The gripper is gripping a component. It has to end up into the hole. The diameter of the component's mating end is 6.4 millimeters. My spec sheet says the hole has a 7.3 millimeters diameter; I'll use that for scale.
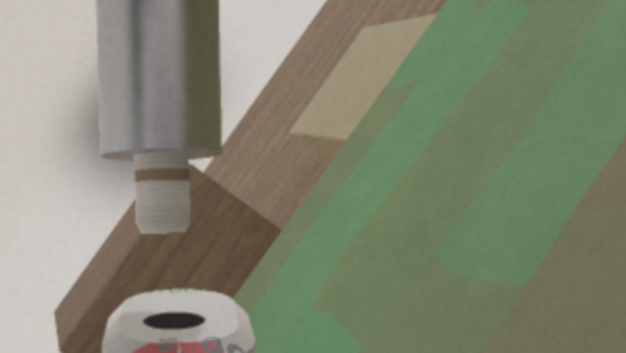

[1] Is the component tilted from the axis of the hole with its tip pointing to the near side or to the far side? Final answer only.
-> near side
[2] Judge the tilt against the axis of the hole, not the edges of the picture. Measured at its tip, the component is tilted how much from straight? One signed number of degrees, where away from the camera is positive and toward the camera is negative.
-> -12°
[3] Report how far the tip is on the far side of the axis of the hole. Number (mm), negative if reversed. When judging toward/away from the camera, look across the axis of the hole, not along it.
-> 2.5
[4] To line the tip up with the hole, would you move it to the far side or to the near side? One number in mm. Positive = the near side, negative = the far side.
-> 2.5
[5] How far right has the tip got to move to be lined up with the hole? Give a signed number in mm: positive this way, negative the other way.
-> 1.0
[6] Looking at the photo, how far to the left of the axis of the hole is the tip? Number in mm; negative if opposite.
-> 1.0
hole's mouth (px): (174, 320)
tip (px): (163, 233)
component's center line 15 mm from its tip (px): (160, 106)
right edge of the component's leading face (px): (185, 232)
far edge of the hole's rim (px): (173, 311)
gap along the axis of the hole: 9.9 mm
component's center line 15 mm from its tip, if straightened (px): (160, 104)
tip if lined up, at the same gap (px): (172, 236)
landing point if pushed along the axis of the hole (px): (165, 314)
